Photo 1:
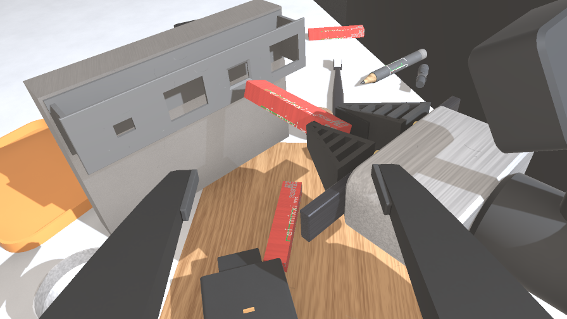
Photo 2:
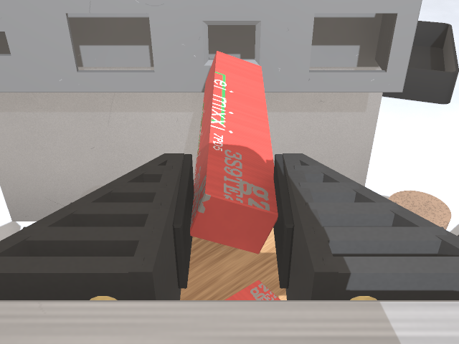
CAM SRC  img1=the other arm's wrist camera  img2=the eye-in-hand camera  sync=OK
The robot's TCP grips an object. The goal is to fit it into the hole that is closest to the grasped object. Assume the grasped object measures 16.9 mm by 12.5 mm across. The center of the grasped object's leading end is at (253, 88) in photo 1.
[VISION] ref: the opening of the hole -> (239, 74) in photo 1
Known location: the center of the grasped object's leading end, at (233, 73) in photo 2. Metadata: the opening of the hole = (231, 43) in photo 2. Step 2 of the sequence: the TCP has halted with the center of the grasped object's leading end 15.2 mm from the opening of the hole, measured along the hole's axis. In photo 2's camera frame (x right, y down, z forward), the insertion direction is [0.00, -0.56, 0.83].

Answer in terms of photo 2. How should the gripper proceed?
Twist the object 20 deg anticlockwise, as seen from its rear end. Shift the object 0.6 mm to the left and 5.9 mm toward the viewer. Then guide it straight in.
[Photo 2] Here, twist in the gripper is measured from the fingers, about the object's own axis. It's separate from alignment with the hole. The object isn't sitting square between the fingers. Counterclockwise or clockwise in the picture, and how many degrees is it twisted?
Clockwise, 20°
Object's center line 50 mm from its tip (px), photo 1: (301, 114)
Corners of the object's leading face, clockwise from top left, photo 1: (246, 80), (263, 79), (261, 95), (243, 97)
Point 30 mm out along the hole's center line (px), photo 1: (265, 88)
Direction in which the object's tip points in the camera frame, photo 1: [-0.67, -0.45, 0.58]
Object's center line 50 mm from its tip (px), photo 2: (233, 144)
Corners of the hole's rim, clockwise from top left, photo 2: (207, 26), (255, 26), (254, 60), (208, 60)
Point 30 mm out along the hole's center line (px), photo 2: (231, 74)
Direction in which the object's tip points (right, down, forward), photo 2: [0.00, -0.56, 0.83]
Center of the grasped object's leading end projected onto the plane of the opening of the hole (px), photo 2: (233, 58)
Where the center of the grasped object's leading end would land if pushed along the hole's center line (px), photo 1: (241, 81)
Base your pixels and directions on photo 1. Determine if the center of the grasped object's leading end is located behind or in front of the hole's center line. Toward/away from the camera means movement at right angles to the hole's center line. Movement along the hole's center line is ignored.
Behind
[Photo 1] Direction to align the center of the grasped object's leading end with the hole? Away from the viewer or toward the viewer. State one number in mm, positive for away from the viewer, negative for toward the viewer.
-4.5
